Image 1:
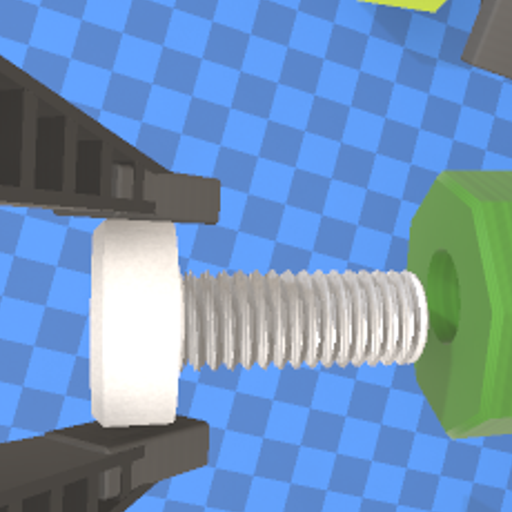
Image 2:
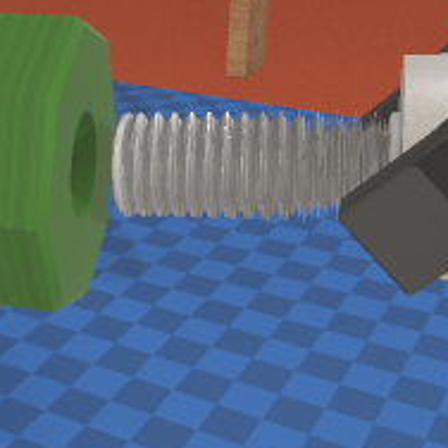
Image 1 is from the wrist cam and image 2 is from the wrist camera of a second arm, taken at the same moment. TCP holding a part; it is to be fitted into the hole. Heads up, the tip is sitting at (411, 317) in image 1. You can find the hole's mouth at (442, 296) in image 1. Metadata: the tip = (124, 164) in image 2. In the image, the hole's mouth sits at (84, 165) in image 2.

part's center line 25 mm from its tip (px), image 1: (294, 319)
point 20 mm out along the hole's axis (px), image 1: (349, 301)
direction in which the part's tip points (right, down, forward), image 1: [0.95, 0.01, 0.31]
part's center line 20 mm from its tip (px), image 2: (230, 165)
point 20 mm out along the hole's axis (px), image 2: (190, 173)
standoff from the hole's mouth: 6.8 mm
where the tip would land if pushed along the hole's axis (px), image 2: (89, 162)
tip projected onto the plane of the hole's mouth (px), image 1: (441, 315)

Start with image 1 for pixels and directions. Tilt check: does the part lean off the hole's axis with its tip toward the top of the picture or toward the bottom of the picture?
down

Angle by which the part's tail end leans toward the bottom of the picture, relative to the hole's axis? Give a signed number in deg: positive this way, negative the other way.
-2

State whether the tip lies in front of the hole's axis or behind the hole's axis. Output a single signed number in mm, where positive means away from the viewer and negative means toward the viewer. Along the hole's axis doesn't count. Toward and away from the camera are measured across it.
1.2

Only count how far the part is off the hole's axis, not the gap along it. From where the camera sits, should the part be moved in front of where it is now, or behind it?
in front

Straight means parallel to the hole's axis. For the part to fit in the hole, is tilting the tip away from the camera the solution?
No

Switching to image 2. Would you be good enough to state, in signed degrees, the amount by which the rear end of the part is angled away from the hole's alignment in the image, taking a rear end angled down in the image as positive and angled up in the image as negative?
-3°

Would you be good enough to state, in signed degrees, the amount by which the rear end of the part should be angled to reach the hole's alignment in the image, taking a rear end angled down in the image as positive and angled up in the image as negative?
+3°

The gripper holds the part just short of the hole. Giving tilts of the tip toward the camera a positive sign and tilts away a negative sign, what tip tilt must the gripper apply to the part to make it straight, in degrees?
+4°

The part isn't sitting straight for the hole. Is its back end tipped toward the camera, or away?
Toward
